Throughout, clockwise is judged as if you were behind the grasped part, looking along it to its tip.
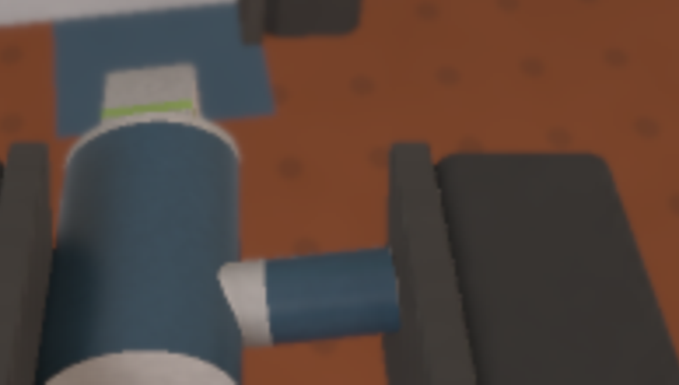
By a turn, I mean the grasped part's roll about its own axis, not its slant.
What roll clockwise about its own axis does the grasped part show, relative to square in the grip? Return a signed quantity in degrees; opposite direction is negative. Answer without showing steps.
-7.4
